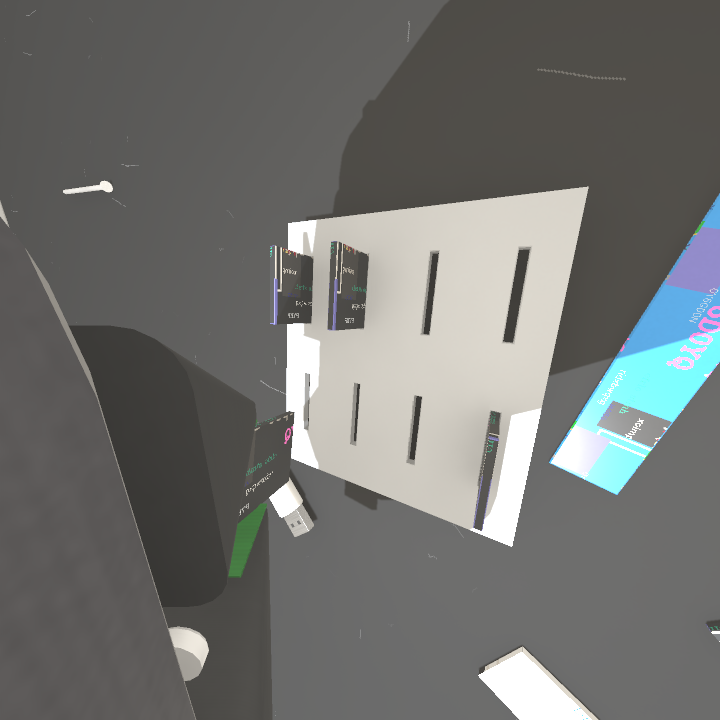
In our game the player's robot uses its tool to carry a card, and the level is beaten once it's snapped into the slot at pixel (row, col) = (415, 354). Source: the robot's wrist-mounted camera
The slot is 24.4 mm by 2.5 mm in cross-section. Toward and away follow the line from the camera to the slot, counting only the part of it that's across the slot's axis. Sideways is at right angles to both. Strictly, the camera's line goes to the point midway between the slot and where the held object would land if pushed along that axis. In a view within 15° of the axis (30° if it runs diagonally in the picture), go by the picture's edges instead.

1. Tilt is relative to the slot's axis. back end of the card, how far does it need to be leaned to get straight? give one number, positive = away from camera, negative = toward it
+10°

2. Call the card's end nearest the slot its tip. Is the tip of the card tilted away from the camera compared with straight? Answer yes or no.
yes

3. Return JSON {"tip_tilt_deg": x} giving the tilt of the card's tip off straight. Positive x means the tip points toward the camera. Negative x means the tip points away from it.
{"tip_tilt_deg": -10}

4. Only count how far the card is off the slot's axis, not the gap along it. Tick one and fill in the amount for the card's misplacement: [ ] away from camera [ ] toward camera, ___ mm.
Away from camera, 15.1 mm

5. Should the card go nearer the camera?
Yes

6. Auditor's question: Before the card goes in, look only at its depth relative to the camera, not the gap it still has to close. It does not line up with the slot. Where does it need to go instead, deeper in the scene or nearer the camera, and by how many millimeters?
Nearer the camera, 15.1 mm
